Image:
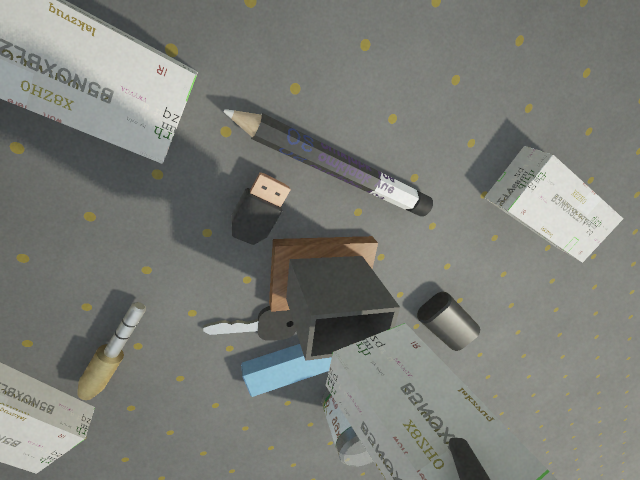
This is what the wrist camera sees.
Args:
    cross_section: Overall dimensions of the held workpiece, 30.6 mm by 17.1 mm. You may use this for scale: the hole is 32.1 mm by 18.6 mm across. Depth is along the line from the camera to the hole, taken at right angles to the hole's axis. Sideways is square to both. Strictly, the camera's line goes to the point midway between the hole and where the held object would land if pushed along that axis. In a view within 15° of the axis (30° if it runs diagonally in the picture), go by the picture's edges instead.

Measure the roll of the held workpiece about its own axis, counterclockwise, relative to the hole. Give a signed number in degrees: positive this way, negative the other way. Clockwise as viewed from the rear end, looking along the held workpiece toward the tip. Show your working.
Across its tip, its midline runs from (328, 368) to (398, 338)
Matched to the hole, that would run from (328, 367) to (398, 339)
So it's rolled about 2° counterclockwise
Answer: 2
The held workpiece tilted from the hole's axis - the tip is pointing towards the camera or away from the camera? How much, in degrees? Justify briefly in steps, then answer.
If it were straight, the held workpiece would be seen about 52° from end-on
It's seen about 65° from end-on
Its rear end leans 65 - 52 = 13° away from the camera, so its tip points towards the camera
Answer: 13° towards
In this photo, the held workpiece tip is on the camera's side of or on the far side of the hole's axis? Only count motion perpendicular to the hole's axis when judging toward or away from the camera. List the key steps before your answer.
Tip at (365, 352), hole at (352, 334)
Gap along the axis ≈ 14.6 mm
Pushed straight in, it lands at (351, 324)
Its miss has a component of 9.1 px towards the camera
Scale that way ≈ 1.8 px/mm
Offset = 9.1 / 1.8 = 5.1 mm
Answer: Camera's side
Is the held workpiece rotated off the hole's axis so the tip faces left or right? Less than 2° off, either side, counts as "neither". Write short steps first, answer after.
Tip at (365, 352)
30 mm back along its center line: (427, 431)
If it were straight, that would be at (407, 434)
The difference has a component of 19.6 px right
At about 3.55 px/mm, that's 19.6 / 3.55 = 5.5 mm
Its rear end leans asin(5.5 / 30) = 11° that way, so its tip points left
Answer: Left
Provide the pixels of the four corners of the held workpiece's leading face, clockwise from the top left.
(332, 351), (404, 322), (393, 354), (325, 384)
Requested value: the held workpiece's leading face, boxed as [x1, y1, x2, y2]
[325, 322, 404, 384]
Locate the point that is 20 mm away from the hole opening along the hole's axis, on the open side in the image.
(373, 374)
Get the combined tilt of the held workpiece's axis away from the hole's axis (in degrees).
16
